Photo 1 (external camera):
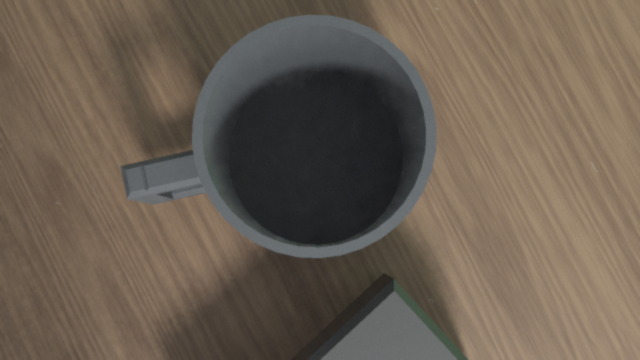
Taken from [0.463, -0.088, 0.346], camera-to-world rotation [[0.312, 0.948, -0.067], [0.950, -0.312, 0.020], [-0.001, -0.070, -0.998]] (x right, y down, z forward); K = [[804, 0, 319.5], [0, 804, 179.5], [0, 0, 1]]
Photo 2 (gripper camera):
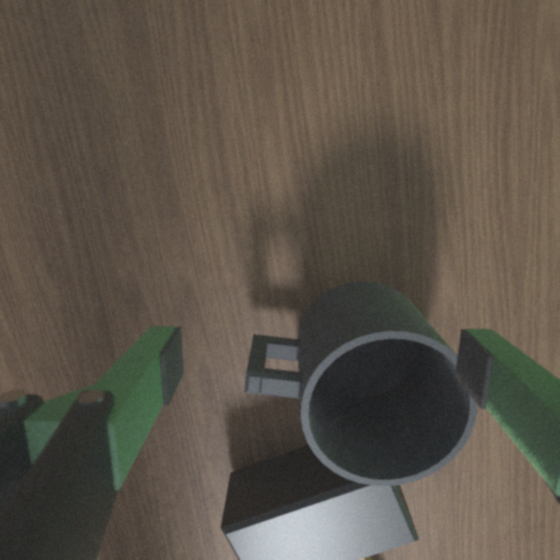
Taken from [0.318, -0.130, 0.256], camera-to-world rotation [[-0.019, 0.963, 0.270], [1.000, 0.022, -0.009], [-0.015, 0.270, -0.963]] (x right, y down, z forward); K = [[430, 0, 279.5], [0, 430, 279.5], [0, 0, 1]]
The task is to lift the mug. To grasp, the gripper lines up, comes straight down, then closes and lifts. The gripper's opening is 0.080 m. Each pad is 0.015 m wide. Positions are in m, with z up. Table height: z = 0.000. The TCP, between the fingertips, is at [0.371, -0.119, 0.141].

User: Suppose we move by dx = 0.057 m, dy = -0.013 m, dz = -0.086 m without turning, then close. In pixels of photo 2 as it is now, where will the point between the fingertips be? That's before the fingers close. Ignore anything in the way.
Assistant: [278, 380]

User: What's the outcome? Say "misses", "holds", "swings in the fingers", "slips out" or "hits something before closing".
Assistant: holds

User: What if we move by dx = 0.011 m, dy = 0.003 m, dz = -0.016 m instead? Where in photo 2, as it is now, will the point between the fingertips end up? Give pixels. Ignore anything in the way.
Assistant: [322, 362]

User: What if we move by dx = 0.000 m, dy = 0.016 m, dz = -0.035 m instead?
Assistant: [355, 311]

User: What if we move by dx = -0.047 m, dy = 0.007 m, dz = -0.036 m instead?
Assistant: [339, 179]
